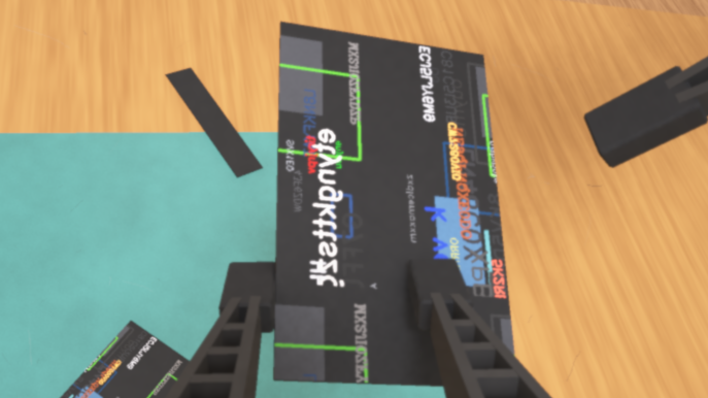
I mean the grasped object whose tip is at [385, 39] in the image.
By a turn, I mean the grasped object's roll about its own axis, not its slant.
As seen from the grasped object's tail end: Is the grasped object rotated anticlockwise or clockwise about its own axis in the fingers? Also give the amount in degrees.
15° clockwise
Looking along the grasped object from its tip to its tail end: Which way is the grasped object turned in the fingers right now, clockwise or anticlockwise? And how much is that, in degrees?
15° anticlockwise
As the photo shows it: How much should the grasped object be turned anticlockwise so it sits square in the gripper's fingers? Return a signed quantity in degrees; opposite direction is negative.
+15
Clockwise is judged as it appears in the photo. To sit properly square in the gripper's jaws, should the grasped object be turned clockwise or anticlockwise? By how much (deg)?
15° anticlockwise
